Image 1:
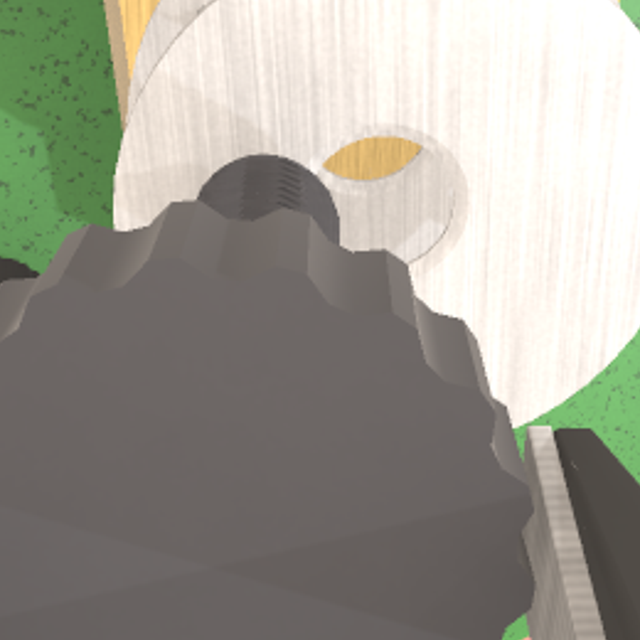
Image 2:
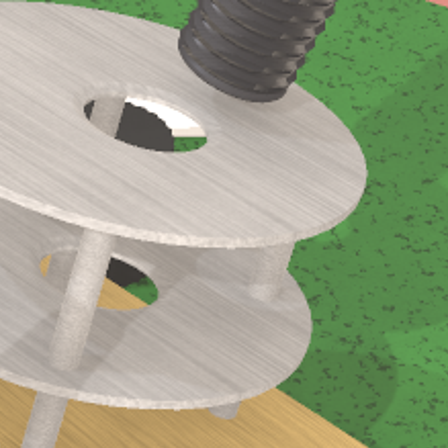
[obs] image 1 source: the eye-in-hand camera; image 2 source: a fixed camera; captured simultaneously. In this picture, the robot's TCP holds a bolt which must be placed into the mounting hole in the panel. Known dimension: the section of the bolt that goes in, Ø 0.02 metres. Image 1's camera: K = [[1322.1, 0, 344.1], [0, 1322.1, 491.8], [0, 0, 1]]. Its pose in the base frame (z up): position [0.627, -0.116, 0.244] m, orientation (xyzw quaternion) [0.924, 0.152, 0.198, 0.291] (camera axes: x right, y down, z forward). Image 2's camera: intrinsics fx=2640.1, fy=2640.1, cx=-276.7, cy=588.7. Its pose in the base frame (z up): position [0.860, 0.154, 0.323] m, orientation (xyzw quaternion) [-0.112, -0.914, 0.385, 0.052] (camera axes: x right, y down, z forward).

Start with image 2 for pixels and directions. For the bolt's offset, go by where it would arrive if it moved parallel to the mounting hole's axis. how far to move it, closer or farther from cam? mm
closer, 12.2 mm
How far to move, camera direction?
12.2 mm toward the camera.
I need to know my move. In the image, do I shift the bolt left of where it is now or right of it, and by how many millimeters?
Left of it, 10.3 mm
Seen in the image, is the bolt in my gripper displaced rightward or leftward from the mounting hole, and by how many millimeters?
Rightward, 10.3 mm
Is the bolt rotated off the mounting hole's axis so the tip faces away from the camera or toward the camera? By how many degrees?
4° away
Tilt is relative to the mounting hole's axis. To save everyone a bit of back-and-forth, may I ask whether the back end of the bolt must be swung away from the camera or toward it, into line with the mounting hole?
Away
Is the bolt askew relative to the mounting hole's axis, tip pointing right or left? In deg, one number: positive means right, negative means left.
-11
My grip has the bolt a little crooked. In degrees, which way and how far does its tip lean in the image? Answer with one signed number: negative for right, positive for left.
11°
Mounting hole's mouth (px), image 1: [381, 208]
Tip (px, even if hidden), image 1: [265, 225]
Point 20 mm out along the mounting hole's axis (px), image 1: [394, 281]
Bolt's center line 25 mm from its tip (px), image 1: [255, 288]
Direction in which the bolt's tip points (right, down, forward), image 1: [-0.01, -0.47, 0.88]
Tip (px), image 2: [230, 68]
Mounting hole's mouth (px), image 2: [147, 117]
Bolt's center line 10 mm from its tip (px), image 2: [259, 16]
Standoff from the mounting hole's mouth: 0.0066 m
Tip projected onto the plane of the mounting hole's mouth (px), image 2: [219, 105]
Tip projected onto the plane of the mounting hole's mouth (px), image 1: [264, 203]
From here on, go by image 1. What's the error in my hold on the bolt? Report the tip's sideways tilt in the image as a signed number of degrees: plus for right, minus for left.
2°
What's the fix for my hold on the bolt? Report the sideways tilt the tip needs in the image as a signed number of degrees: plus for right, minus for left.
-2°
